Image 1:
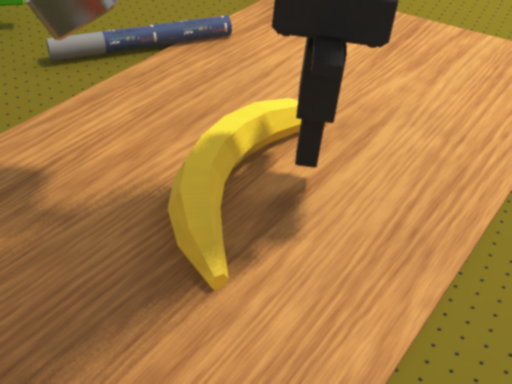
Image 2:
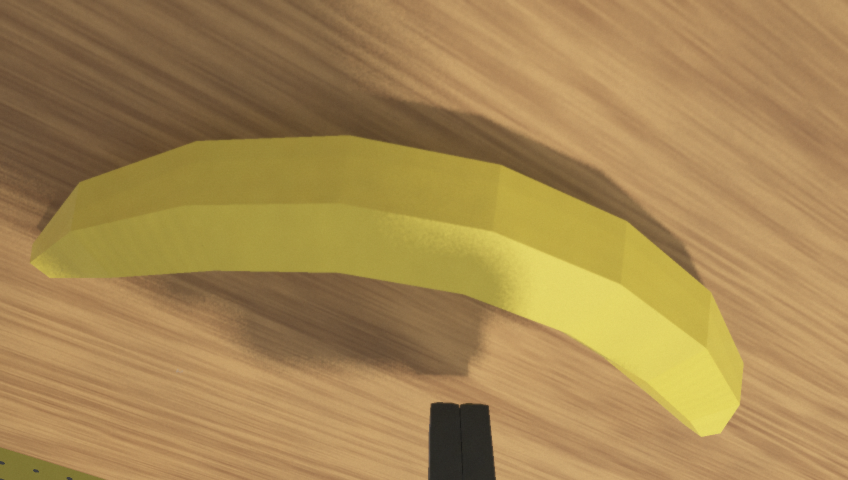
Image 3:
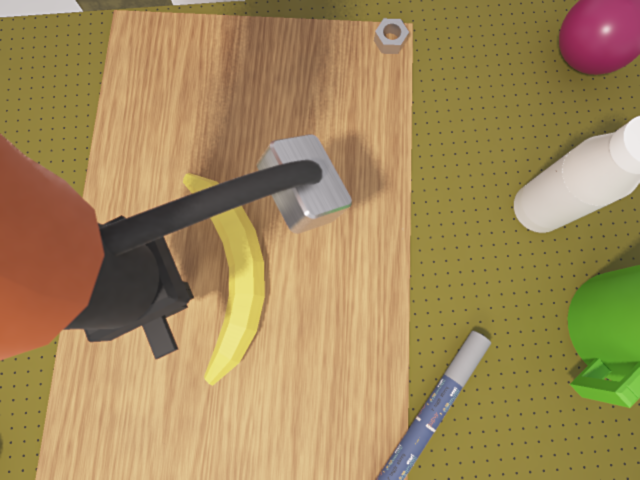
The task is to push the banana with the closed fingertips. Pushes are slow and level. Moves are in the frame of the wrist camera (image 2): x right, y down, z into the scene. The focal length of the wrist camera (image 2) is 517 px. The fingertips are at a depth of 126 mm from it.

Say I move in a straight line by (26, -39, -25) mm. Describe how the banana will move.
It slides, and turns counterclockwise by about 20° (seen from above).

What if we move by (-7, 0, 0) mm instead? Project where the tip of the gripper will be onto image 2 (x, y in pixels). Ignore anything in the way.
(426, 413)

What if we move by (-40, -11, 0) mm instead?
(291, 369)

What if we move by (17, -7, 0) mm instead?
(525, 384)

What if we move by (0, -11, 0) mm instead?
(457, 367)

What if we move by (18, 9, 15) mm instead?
(520, 429)
